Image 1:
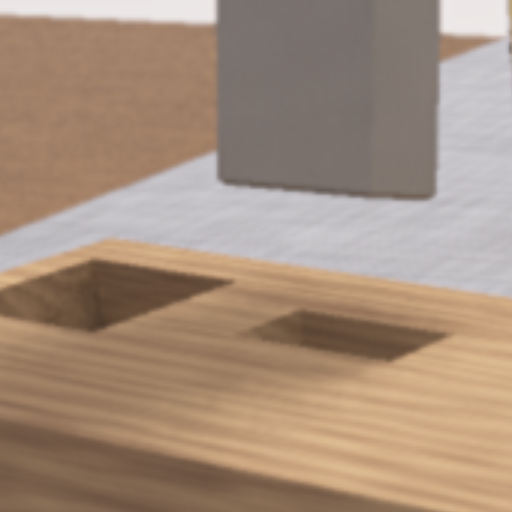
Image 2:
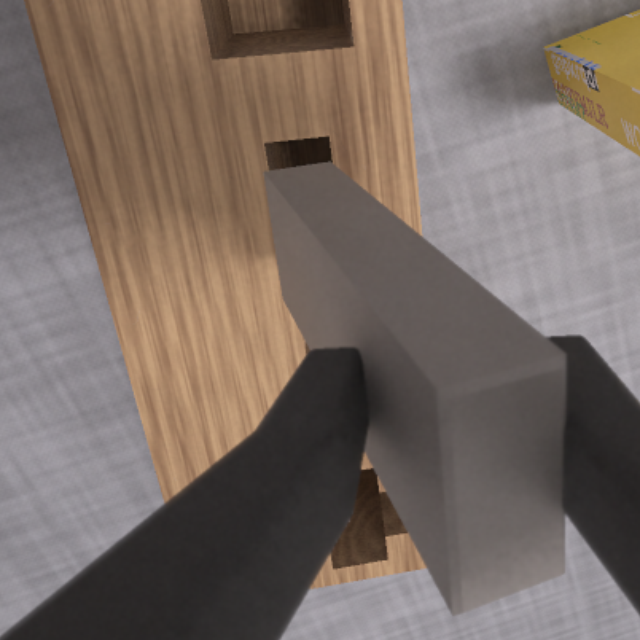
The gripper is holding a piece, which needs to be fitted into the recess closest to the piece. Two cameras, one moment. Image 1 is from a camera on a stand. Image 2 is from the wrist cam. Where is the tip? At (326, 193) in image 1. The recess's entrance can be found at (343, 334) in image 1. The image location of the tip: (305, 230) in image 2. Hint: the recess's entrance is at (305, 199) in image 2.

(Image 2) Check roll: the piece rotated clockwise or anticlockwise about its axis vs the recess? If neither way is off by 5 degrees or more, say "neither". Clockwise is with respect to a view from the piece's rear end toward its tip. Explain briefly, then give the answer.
Across its tip, its midline runs from (276, 235) to (332, 225)
Matched to the recess, that would run from (276, 235) to (332, 224)
So it's rolled about 1° clockwise
Final answer: neither
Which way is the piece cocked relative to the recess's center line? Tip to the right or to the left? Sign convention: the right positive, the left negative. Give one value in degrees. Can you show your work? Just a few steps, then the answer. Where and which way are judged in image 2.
Tip at (305, 230)
50 mm back along its center line: (398, 350)
If it were straight, that would be at (302, 381)
The difference has a component of 95.9 px to the right
At about 8.61 px/mm, that's 95.9 / 8.61 = 11.1 mm
Its rear end leans asin(11.1 / 50) = 13° that way, so its tip points to the left
Final answer: -13
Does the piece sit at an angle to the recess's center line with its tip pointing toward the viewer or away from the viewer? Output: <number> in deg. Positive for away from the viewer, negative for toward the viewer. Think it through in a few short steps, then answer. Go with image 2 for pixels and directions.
Tip at (305, 230)
50 mm back along its center line: (398, 350)
If it were straight, that would be at (302, 381)
The difference has a component of 24.7 px toward the viewer
At about 7.44 px/mm, that's 24.7 / 7.44 = 3.3 mm
Its rear end leans asin(3.3 / 50) = 4° that way, so its tip points away from the viewer
Final answer: 4
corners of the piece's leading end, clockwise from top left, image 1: (225, 185), (285, 188), (427, 201), (370, 199)
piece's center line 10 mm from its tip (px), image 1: (327, 105)
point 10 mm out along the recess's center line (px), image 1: (333, 253)
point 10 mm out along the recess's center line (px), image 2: (305, 216)
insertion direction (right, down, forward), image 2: [-0.16, -0.39, 0.91]
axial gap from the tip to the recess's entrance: 17.2 mm
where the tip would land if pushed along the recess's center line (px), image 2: (305, 199)
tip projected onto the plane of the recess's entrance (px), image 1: (343, 335)
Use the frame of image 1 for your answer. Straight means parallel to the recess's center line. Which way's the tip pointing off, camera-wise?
Toward the camera.
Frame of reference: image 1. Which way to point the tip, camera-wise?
Away from the camera.
